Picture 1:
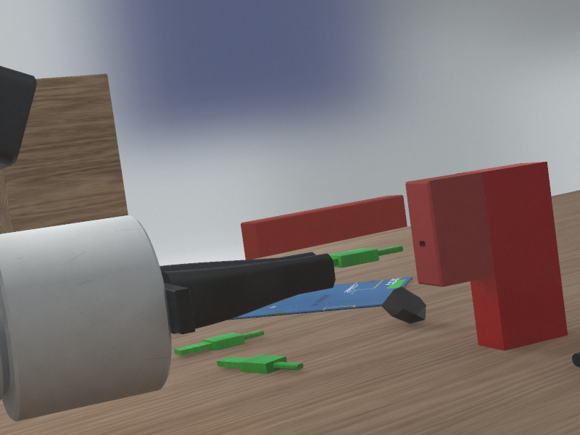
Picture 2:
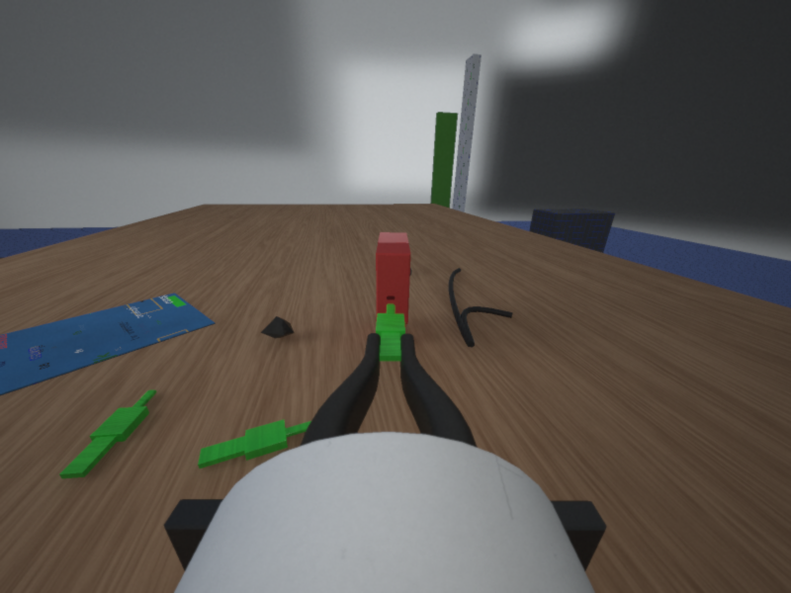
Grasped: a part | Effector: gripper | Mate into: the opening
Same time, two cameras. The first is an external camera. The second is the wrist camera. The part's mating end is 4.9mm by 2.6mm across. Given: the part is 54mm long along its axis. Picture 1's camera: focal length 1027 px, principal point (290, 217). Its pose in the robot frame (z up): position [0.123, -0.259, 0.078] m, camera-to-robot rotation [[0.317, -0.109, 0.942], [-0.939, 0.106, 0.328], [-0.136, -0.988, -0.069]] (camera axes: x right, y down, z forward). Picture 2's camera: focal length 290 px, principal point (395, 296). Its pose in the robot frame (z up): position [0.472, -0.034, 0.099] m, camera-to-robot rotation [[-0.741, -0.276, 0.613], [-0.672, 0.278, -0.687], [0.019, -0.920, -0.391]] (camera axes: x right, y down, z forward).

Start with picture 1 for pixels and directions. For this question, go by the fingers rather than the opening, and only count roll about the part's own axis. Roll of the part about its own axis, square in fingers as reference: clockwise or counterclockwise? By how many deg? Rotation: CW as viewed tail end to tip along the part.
Hard to tell from this view: probably between 25 degrees clockwise and 6 degrees counterclockwise. I'd look again from closer, or from another side.
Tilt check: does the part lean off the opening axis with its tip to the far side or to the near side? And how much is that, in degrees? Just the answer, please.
0 degrees
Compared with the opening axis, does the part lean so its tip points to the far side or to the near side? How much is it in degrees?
0 degrees
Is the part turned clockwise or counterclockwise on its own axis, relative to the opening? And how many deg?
Can't tell exactly from this view: probably between 25 degrees clockwise and 6 degrees counterclockwise. I'd look again from closer, or from another side.
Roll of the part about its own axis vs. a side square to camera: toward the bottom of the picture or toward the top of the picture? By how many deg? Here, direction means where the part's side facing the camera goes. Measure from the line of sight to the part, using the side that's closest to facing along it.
Hard to tell from this view: somewhere between 2 degrees up and 42 degrees down. A closer look or another angle would help.
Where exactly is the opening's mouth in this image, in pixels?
(422, 244)
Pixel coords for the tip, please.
(400, 248)
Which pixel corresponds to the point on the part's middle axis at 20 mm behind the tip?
(362, 255)
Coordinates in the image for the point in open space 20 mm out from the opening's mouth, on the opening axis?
(384, 251)
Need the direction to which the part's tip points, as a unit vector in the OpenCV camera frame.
[0.90, -0.15, 0.40]
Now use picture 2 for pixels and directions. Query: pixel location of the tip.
(390, 305)
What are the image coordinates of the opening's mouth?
(390, 298)
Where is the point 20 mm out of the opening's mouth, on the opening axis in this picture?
(390, 311)
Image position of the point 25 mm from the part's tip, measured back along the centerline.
(390, 326)
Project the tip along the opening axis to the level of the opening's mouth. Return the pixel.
(390, 298)
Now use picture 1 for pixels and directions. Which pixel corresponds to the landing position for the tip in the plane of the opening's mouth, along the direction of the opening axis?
(422, 244)
